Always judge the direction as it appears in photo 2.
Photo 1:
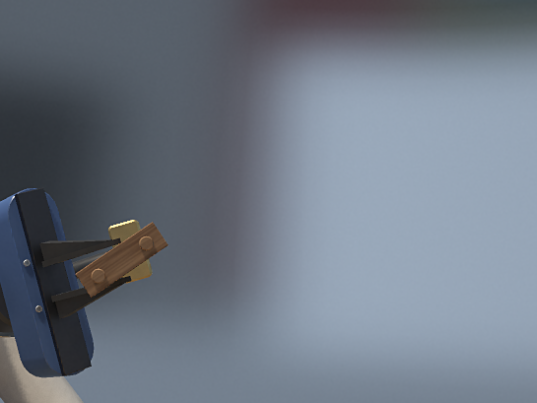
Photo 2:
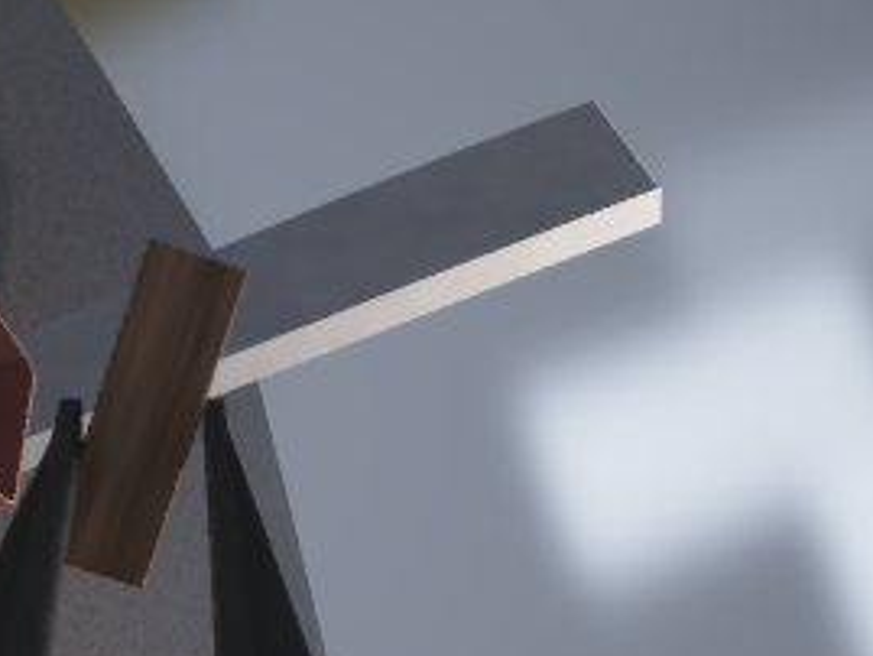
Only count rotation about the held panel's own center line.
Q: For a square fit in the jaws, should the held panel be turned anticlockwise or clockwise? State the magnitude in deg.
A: Anticlockwise, 18°
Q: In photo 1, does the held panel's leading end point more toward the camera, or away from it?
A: Toward
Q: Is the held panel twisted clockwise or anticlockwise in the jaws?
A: Clockwise
